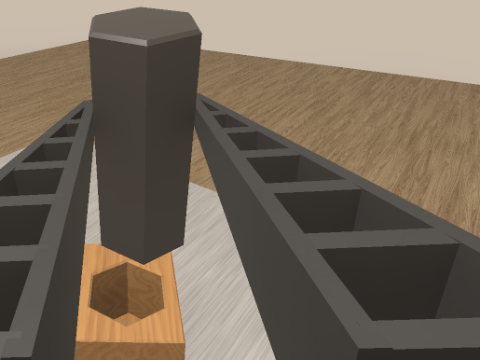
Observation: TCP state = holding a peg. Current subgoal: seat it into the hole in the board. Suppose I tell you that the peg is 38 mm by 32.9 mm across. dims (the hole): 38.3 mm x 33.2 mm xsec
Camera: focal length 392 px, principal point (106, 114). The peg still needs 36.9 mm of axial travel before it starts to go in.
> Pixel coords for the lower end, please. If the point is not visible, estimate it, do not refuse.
(140, 229)

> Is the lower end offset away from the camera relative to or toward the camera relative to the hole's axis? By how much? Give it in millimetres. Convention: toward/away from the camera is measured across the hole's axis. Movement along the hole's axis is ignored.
toward, 4.3 mm

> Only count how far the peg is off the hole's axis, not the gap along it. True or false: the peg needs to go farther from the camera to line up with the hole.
True

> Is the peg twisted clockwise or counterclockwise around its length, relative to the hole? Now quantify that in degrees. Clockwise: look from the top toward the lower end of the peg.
counterclockwise, 1 degree

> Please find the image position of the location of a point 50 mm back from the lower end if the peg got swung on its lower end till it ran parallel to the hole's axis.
(139, 119)

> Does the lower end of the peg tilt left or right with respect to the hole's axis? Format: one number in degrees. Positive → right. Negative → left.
-1

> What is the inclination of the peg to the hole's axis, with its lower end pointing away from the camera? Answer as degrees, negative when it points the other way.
9

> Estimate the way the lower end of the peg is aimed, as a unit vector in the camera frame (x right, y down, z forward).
[0.04, 0.87, 0.50]

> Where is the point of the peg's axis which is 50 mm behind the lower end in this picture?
(142, 128)

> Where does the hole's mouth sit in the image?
(126, 289)

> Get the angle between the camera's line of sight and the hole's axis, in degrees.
45 degrees
